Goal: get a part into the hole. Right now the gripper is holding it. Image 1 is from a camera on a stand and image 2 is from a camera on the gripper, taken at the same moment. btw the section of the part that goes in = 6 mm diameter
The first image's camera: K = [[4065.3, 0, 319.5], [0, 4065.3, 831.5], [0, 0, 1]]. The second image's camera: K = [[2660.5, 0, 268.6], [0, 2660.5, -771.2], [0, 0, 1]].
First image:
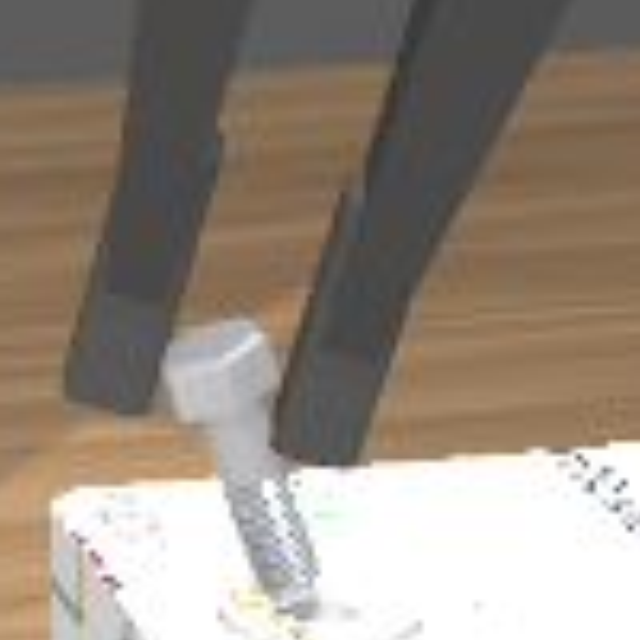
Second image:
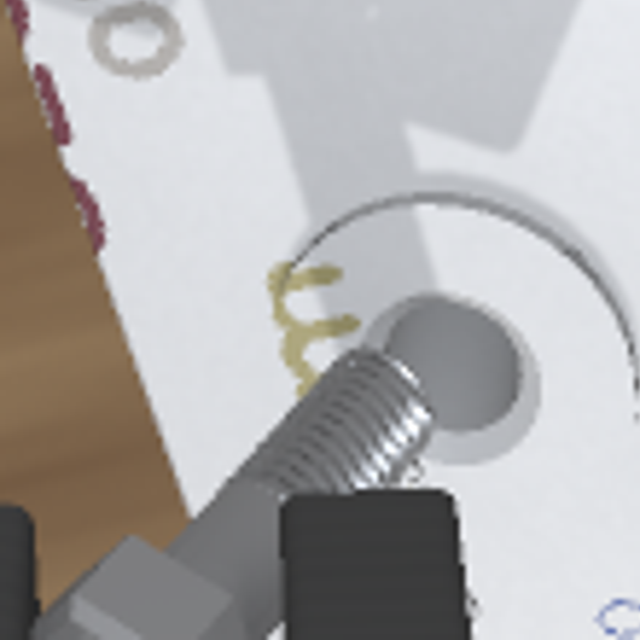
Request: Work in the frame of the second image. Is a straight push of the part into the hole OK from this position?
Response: No. Swing the part's tail end 17.5° right and 9.6° closer to the camera, pivoting on its tip. Move the part 3 mm right and 1 mm closer to the camera. Then guide it straight in.
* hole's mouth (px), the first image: (322, 602)
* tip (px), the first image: (289, 581)
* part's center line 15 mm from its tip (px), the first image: (237, 433)
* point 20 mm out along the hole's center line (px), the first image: (329, 388)
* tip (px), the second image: (384, 399)
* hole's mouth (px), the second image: (448, 379)
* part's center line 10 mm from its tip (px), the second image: (277, 522)
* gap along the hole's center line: 2 mm
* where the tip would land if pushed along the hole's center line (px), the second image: (391, 376)
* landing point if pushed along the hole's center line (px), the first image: (289, 602)
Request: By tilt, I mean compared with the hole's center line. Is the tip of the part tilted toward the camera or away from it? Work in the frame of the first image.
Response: away
